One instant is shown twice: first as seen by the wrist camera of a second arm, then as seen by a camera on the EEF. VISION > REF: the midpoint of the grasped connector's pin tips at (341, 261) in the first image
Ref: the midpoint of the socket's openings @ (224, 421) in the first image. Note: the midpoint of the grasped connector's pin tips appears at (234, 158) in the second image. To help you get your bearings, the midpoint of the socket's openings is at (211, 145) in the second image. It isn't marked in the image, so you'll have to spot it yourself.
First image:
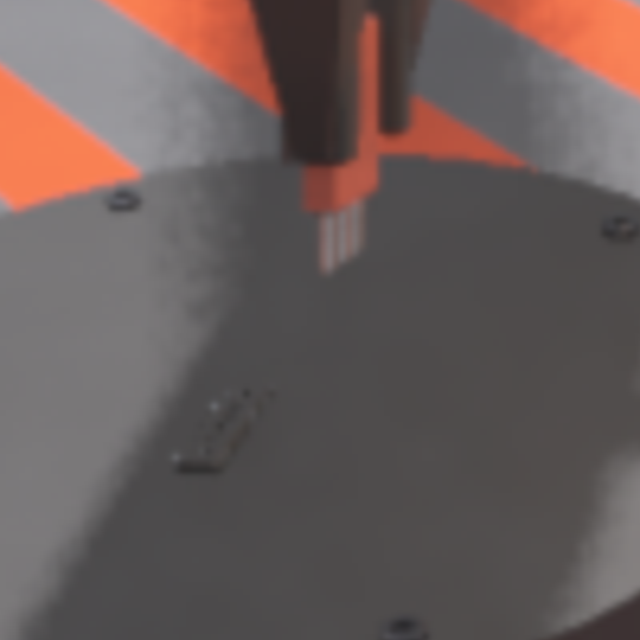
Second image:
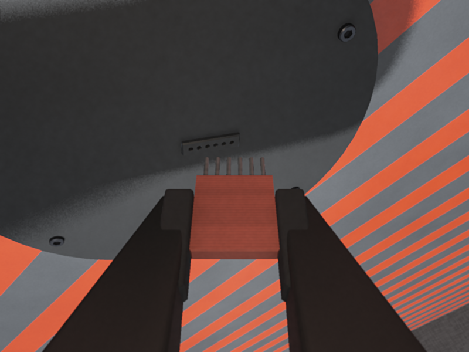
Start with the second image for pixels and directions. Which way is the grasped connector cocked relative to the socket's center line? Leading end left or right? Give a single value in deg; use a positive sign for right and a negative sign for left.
16
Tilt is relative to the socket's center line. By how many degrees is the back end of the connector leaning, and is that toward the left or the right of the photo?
16°, toward the left.
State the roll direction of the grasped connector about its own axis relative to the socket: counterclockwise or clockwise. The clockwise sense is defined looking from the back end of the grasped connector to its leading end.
Counterclockwise
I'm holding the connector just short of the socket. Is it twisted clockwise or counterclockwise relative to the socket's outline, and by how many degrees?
Counterclockwise, 4 degrees.
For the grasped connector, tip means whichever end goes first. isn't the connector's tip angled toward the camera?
no
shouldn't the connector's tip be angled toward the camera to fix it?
yes
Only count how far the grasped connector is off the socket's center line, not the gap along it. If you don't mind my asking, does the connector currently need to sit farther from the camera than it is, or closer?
farther
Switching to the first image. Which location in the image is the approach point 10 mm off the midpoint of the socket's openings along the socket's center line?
(212, 342)
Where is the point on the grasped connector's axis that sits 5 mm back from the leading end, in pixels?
(341, 213)
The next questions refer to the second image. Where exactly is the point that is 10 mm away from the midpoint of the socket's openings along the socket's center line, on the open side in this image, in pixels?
(220, 170)
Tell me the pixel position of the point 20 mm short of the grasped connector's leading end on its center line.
(234, 233)
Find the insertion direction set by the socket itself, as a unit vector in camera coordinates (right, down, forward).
[-0.30, -0.74, 0.60]
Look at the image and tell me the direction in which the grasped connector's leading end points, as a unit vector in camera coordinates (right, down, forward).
[0.00, -0.75, 0.66]
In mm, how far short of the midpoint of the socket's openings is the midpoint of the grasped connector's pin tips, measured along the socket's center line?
21 mm
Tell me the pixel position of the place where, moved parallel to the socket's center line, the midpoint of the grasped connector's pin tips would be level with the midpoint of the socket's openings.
(211, 103)
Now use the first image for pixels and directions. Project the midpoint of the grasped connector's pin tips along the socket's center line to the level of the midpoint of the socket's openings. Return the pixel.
(361, 429)
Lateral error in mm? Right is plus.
15 mm
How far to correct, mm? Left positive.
15 mm
